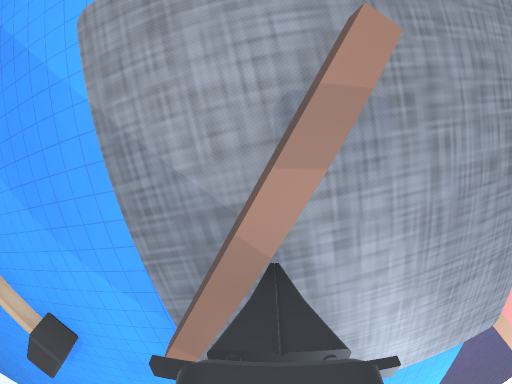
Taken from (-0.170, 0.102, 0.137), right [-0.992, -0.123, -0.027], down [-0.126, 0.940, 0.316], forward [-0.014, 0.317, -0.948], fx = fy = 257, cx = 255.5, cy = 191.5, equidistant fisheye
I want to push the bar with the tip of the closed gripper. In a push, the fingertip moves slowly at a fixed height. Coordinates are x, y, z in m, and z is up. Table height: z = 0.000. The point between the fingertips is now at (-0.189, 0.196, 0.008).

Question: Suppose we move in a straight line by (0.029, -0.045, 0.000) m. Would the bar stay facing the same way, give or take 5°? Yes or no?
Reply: Yes

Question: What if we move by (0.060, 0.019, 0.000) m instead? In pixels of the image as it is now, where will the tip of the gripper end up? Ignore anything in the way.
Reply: (178, 283)

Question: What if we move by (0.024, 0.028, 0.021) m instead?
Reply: (228, 324)

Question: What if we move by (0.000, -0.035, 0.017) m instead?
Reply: (285, 237)
